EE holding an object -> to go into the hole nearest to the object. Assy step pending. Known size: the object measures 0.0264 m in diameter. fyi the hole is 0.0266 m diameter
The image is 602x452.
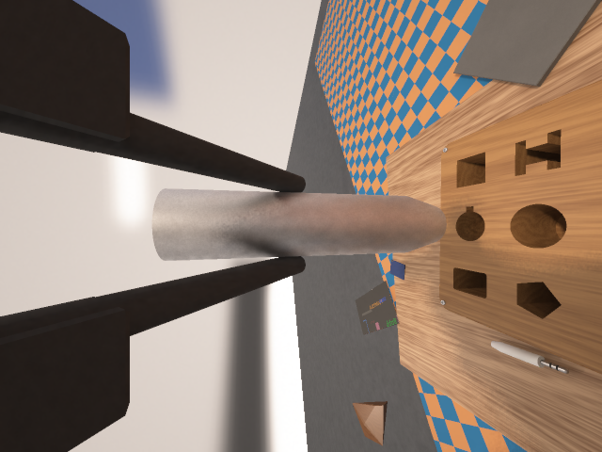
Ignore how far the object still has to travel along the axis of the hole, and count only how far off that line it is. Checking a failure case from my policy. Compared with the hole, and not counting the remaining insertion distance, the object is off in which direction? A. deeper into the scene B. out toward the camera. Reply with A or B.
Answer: B
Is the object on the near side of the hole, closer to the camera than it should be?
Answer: Yes
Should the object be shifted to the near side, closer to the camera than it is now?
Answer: No
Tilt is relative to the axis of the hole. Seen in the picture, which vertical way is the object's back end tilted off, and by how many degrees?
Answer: Down, 2°
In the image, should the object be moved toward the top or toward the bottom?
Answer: Top
